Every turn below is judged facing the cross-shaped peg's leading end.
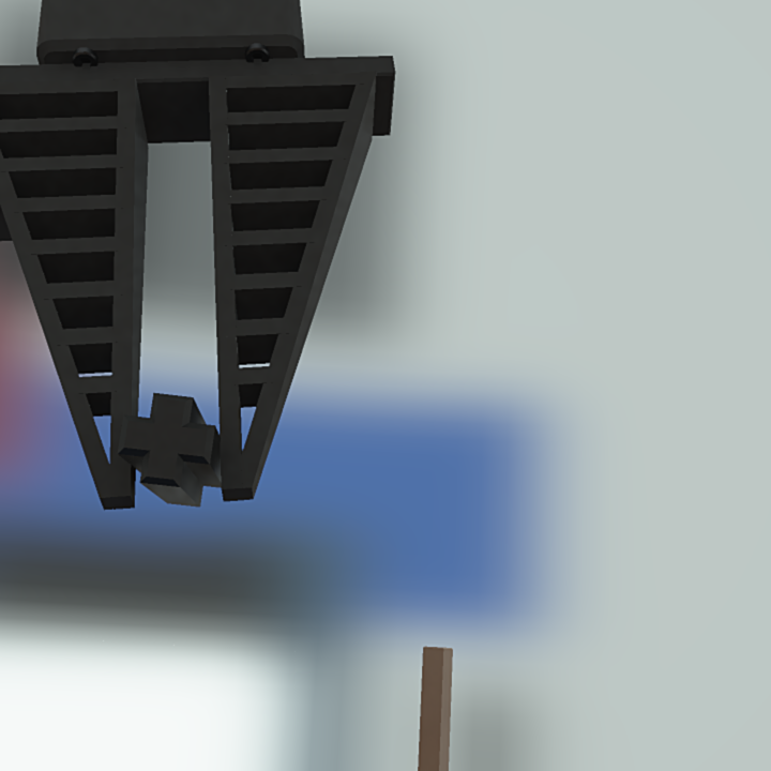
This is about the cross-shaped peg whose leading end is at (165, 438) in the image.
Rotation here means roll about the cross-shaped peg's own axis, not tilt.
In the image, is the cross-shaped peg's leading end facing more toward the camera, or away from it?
toward
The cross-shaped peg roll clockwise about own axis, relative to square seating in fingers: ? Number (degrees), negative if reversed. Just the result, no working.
+10.5
